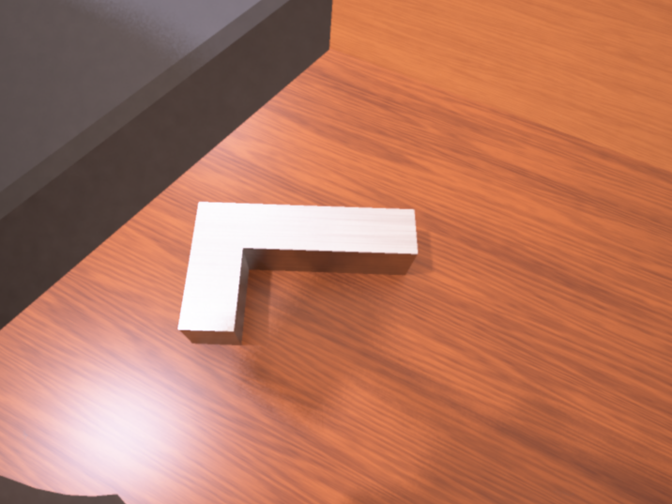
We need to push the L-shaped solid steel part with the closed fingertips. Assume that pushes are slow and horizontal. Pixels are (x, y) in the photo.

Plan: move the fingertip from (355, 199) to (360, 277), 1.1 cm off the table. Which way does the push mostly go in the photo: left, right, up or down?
down

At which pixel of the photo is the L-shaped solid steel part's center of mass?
(282, 254)

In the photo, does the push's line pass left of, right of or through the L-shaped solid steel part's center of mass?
Right of it

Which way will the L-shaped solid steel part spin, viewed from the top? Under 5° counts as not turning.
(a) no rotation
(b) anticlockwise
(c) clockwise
c
